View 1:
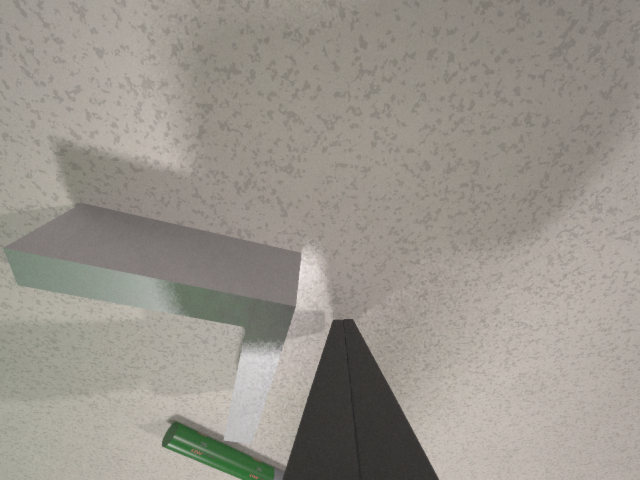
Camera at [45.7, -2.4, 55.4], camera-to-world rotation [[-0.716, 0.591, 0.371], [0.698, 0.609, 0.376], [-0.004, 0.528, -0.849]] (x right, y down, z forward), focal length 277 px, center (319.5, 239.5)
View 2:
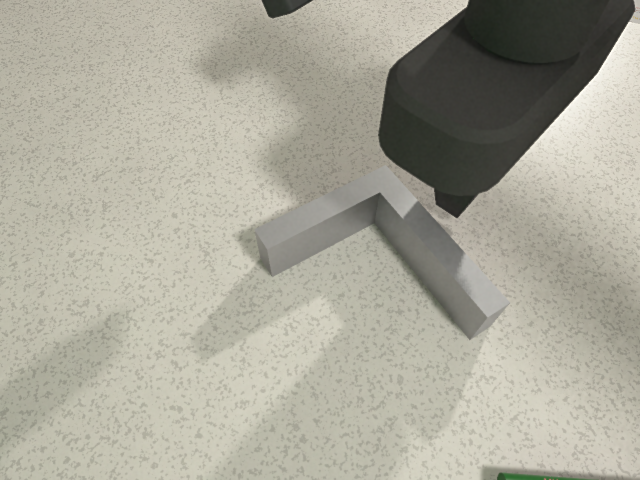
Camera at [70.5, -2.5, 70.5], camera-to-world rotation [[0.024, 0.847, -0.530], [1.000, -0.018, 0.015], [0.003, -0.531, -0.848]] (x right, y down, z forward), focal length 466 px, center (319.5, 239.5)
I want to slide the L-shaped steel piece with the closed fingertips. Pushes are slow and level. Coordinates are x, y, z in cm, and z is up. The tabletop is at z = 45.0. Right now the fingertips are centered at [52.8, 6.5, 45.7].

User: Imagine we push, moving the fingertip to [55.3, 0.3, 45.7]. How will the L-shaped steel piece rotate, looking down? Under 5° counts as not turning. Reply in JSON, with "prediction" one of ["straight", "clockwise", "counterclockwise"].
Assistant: {"prediction": "counterclockwise"}
